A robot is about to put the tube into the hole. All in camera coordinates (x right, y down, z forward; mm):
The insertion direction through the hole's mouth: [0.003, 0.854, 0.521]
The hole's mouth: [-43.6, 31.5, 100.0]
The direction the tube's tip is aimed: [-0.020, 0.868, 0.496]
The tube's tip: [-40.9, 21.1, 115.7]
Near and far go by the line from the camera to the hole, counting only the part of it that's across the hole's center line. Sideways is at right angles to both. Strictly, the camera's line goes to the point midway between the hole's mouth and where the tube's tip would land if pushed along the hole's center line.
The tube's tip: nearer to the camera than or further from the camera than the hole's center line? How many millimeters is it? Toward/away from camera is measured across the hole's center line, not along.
15.3 mm further
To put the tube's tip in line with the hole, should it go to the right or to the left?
Left
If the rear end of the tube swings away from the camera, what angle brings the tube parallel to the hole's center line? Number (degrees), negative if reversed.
-1
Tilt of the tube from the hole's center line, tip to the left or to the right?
Left
